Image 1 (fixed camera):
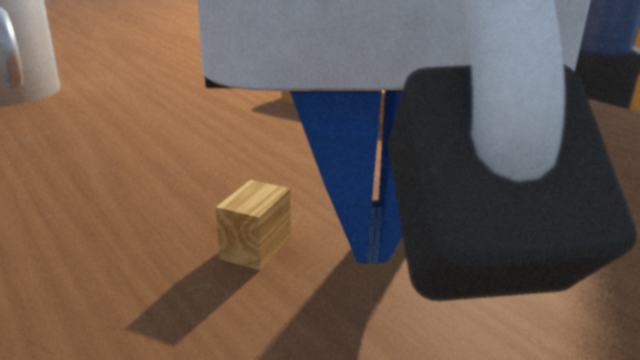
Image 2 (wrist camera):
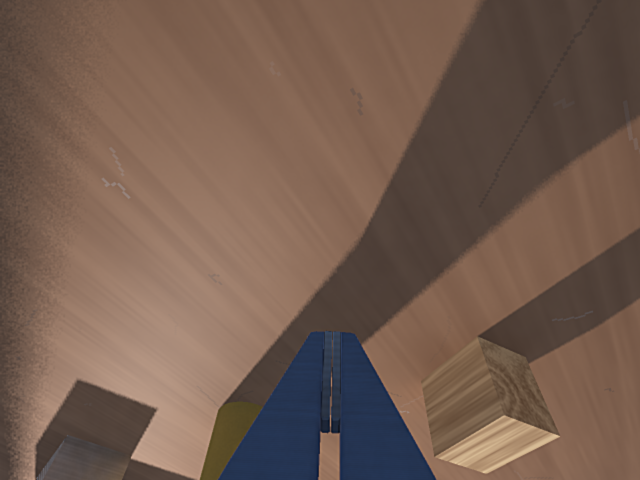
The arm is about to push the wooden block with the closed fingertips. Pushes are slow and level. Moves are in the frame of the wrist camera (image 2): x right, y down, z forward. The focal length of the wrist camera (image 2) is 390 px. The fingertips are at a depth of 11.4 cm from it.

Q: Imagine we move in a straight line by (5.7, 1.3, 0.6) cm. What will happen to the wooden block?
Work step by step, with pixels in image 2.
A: The push goes from (332, 338) to (515, 374).
In image 2, it goes mostly right.
The center of mass is at (481, 405). Projected to the push's height, it's at (478, 393).
The push's line passes above the center of mass.
Pushing right, above the center of mass, turns it clockwise.
Answer: It slides, and turns clockwise by about 55° (seen from above).

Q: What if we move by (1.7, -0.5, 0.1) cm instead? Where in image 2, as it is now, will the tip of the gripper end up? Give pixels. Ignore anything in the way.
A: (389, 322)

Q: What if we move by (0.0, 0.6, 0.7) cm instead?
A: (331, 351)
